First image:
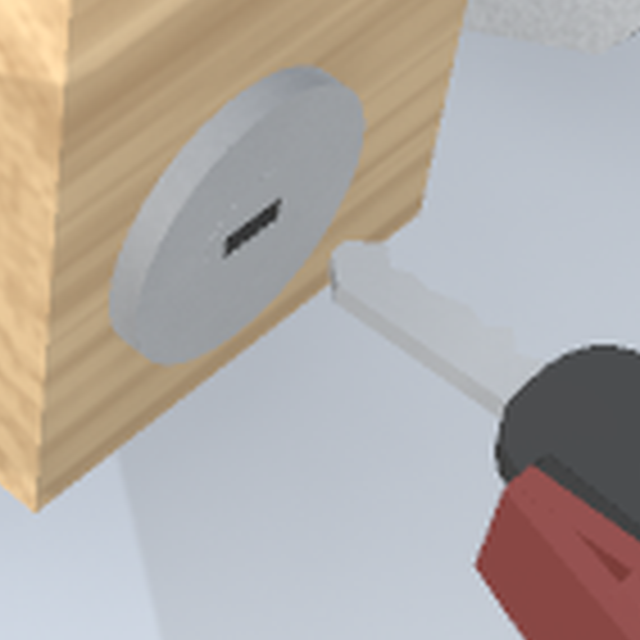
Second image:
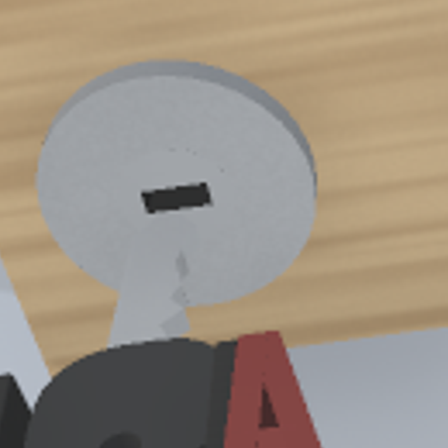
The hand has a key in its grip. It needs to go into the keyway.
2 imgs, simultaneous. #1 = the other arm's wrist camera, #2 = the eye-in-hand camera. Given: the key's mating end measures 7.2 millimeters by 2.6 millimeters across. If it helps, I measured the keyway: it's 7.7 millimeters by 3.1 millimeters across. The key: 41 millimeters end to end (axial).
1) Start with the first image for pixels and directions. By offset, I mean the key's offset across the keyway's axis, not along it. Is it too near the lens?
Yes
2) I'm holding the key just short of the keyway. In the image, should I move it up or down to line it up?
down
